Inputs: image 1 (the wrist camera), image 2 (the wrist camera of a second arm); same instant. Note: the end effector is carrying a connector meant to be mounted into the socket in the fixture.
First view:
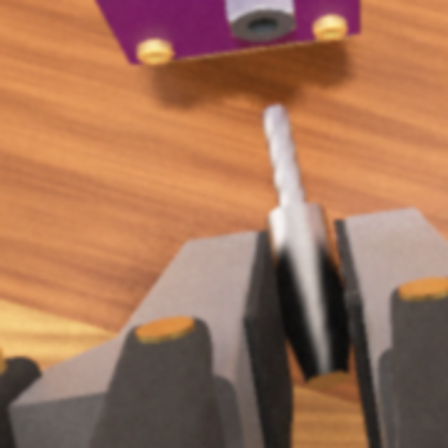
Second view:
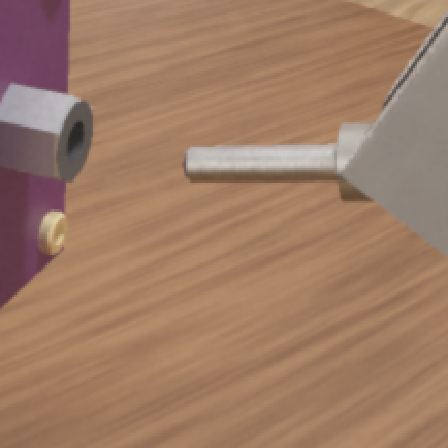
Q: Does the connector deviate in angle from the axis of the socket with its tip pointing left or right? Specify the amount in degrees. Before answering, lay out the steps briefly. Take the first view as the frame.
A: Tip at (274,110)
30 mm back along its center line: (311,298)
If it were straight, that would be at (301,313)
The difference has a component of 12.0 px right
At about 7.58 px/mm, that's 12.0 / 7.58 = 1.6 mm
Its rear end leans asin(1.6 / 30) = 3° that way, so its tip points left
So: 3° left
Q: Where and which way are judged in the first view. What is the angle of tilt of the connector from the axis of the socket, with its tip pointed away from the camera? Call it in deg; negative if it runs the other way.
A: 12
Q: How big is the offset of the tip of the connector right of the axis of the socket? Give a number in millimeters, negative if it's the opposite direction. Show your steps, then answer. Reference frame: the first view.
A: Tip at (274,110), socket at (263,25)
Gap along the axis ≈ 14.0 mm
Pushed straight in, it lands at (262,25)
Its miss has a component of 0.1 px left
Scale that way ≈ 6.72 px/mm
Offset = 0.1 / 6.72 = 0.0 mm
So: 0.0
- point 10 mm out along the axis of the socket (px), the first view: (271,85)
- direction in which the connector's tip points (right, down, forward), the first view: [-0.22, -0.85, 0.48]
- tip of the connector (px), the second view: (187,165)
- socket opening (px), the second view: (75,141)
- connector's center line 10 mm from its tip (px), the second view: (272,164)
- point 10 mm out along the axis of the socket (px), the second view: (154,158)
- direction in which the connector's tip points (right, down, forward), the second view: [-0.89, 0.03, 0.45]
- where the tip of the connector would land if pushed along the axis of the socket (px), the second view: (75,140)
